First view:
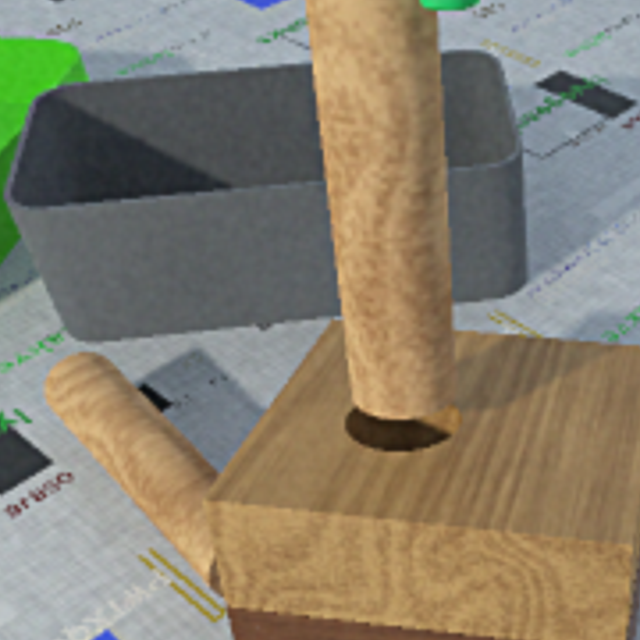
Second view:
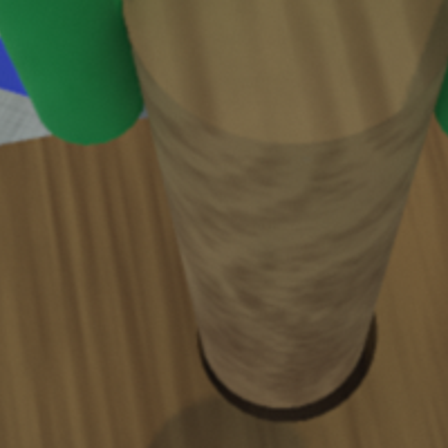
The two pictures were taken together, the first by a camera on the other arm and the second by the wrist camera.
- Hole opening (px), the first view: (403, 420)
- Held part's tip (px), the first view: (404, 392)
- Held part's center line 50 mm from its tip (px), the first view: (390, 219)
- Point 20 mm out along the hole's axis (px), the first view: (398, 358)
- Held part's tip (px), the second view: (283, 324)
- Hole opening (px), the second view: (287, 331)
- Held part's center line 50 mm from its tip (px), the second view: (286, 241)
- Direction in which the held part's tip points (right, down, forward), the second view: [-0.08, 0.38, 0.92]
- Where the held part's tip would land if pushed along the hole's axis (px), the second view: (283, 335)
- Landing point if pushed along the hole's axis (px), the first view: (407, 419)
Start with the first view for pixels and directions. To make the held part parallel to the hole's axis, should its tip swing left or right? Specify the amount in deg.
0°
